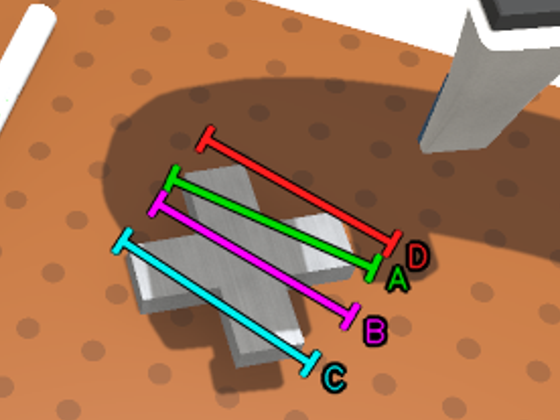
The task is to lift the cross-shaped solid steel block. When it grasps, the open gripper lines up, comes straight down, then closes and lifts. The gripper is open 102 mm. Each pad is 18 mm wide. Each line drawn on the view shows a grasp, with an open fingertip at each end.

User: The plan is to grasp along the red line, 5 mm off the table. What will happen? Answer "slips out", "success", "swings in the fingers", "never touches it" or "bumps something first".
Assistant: slips out
